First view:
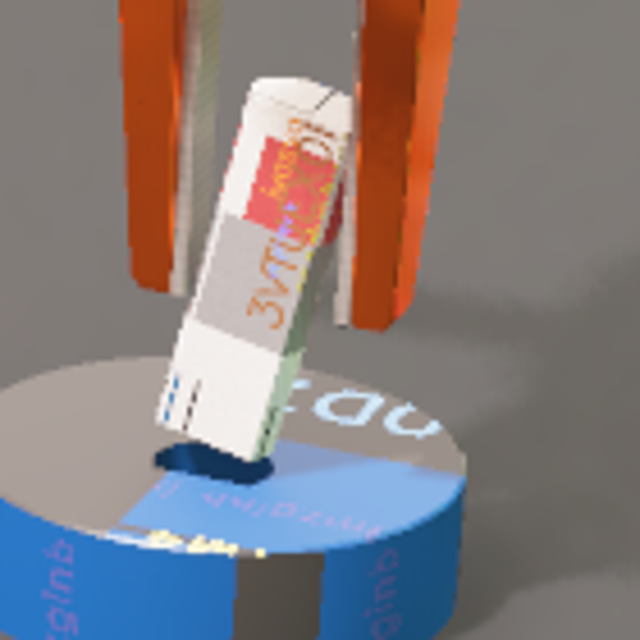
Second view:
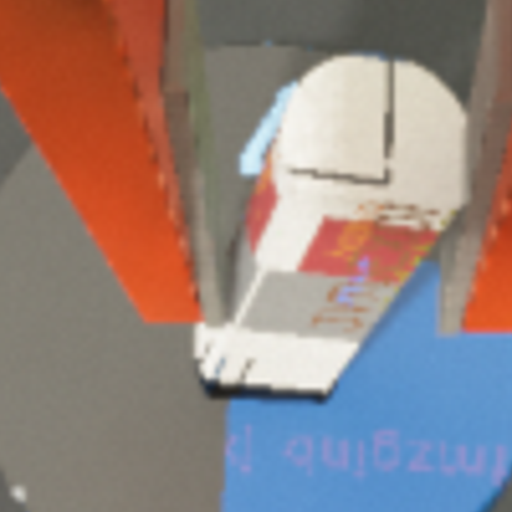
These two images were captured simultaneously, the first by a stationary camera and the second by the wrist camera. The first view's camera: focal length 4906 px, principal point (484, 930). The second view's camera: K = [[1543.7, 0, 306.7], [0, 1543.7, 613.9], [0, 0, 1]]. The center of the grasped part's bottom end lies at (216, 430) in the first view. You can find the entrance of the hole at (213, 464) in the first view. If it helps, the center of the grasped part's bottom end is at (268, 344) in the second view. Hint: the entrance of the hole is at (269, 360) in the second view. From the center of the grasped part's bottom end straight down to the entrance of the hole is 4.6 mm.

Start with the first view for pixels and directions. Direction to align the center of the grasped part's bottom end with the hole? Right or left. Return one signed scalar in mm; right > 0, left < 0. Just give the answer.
-0.1
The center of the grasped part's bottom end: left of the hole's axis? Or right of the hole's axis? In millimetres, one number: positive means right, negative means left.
0.1
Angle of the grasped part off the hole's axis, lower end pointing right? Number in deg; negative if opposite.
-12
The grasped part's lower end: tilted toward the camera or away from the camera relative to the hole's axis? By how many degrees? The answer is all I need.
Away, 4 degrees
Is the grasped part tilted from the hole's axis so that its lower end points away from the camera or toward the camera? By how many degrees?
Away, 4 degrees
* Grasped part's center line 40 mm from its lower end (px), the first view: (302, 135)
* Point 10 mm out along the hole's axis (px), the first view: (217, 388)
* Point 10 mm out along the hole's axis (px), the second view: (266, 326)
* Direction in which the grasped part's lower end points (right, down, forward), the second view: [-0.21, 0.16, 0.96]
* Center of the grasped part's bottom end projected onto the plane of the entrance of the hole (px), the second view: (269, 360)
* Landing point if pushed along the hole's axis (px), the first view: (214, 464)
